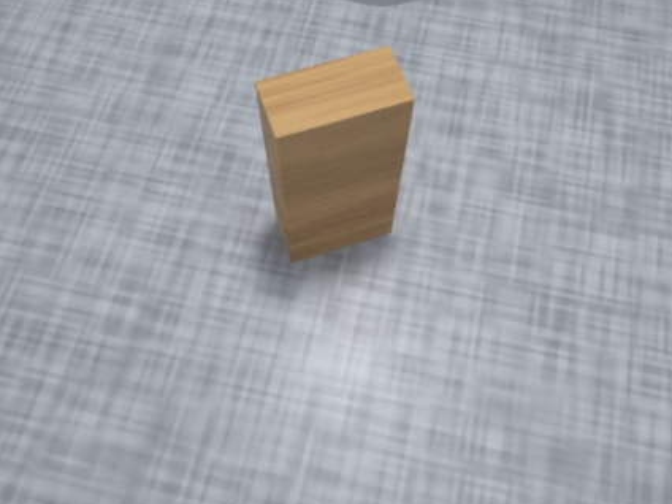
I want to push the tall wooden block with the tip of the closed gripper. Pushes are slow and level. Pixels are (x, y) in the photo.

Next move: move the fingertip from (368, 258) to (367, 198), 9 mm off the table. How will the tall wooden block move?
It slides, and turns counterclockwise by about 20° (seen from above).
